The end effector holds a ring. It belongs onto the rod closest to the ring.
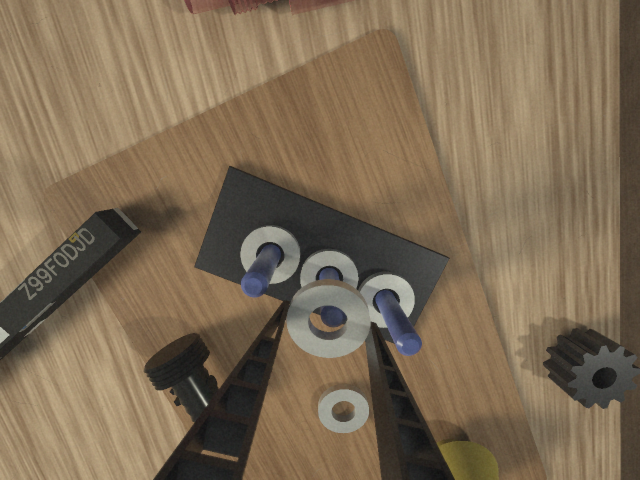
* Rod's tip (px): [333, 317]
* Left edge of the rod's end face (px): [325, 318]
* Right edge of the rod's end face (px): [342, 316]
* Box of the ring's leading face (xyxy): [288, 278, 368, 348]
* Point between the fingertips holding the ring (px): [327, 318]
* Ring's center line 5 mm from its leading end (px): [328, 321]
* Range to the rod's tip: 14.1 cm
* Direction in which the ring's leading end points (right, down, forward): [0.05, -0.32, 0.95]
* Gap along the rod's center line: 2.3 mm
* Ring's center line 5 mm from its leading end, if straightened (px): [329, 320]
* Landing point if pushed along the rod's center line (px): [328, 312]
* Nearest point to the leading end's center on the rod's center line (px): [334, 319]

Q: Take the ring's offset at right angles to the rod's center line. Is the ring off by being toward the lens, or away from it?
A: Toward the lens, 2.4 mm.

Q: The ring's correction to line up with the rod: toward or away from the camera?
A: Away

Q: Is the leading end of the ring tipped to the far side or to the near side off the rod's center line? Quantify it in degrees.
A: 5.9° to the near side

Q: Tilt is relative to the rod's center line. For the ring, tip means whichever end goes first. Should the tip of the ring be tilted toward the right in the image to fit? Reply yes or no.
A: no
